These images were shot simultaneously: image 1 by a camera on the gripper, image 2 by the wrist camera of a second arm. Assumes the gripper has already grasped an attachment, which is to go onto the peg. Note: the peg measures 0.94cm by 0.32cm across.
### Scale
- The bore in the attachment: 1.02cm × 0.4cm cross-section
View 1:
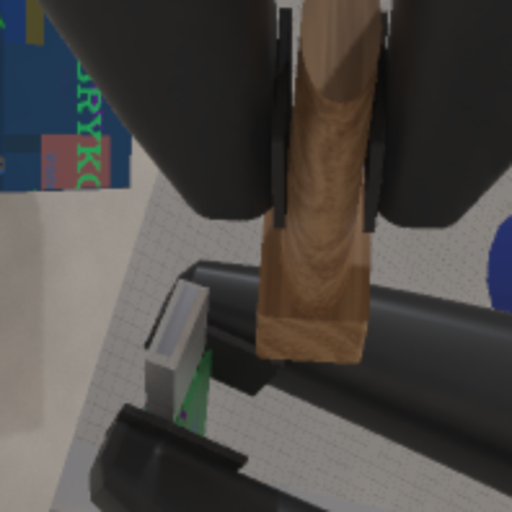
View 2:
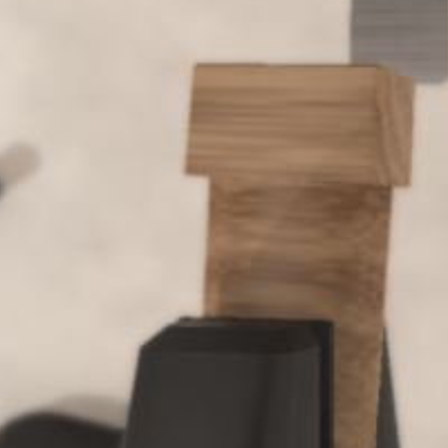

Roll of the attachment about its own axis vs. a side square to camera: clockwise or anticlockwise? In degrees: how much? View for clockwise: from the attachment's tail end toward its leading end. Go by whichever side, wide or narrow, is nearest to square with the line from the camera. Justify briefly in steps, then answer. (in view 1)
Across its leading end, its midline runs from [260, 284] to [362, 290]
Square to the camera, that would run from [260, 281] to [362, 293]
So it's rolled about 4° anticlockwise
Answer: anticlockwise, 4°
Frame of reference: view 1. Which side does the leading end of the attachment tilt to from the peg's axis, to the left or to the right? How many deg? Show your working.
Leading end at [311, 287]
30 mm back along its center line: [331, 111]
If it were straight, that would be at [348, 132]
The difference has a component of 19.3 px to the left
At about 12.41 px/mm, that's 19.3 / 12.41 = 1.6 mm
Its tail end leans asin(1.6 / 30) = 3° that way, so its leading end points to the right
Answer: right, 3°
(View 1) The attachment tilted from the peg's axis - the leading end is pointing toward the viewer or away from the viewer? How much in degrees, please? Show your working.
Leading end at [311, 287]
30 mm back along its center line: [331, 111]
If it were straight, that would be at [348, 132]
The difference has a component of 19.8 px away from the viewer
At about 10.55 px/mm, that's 19.8 / 10.55 = 1.9 mm
Its tail end leans asin(1.9 / 30) = 4° that way, so its leading end points toward the viewer
Answer: toward, 4°
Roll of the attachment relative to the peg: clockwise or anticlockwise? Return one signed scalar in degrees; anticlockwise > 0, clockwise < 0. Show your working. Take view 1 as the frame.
Across its leading end, its midline runs from [260, 284] to [362, 290]
Matched to the peg, that would run from [262, 272] to [360, 303]
So it's rolled about 16° anticlockwise
Answer: 16
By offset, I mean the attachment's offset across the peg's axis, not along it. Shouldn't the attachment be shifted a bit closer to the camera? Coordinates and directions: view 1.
Yes
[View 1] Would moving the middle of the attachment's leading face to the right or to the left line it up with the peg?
left
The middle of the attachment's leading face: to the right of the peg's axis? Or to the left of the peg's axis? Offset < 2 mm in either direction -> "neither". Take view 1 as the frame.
right
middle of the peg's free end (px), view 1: [177, 320]
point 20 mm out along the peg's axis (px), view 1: [179, 228]
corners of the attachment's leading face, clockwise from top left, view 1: [264, 214], [363, 220], [360, 365], [255, 359]
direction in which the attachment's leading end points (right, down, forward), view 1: [-0.03, 0.51, 0.86]
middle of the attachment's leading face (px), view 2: [306, 71]
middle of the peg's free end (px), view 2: [400, 85]
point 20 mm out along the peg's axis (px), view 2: [401, 309]
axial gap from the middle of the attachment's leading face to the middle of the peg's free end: 0.8 mm
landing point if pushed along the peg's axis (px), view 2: [306, 61]
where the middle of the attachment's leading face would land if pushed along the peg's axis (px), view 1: [310, 291]
